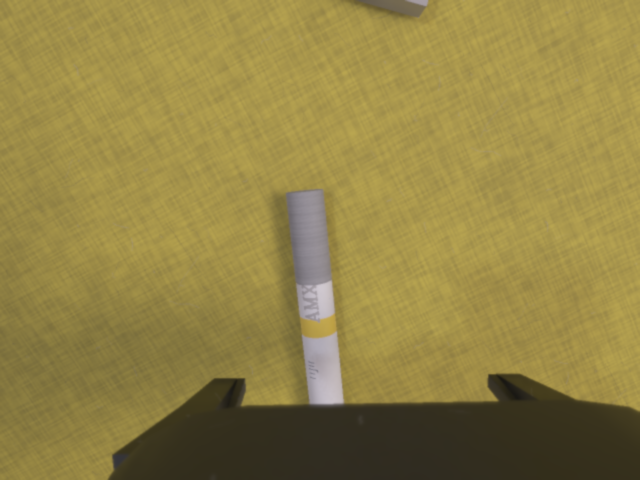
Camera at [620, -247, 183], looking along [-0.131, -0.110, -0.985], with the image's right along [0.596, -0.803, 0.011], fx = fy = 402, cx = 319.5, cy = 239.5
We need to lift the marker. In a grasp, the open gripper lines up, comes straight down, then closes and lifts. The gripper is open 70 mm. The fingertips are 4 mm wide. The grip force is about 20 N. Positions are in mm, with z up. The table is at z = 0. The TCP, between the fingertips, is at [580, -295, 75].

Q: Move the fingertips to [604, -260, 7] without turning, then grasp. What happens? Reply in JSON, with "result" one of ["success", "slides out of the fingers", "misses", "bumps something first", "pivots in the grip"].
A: {"result": "success"}

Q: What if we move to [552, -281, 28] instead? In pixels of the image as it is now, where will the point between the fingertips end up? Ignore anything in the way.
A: [283, 356]

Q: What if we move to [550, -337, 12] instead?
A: [383, 410]

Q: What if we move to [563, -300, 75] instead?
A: [346, 433]

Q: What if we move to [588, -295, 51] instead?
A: [372, 328]

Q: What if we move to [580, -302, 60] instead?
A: [378, 370]

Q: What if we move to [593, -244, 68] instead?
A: [254, 239]

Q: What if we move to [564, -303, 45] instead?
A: [347, 386]

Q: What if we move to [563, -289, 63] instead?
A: [316, 394]
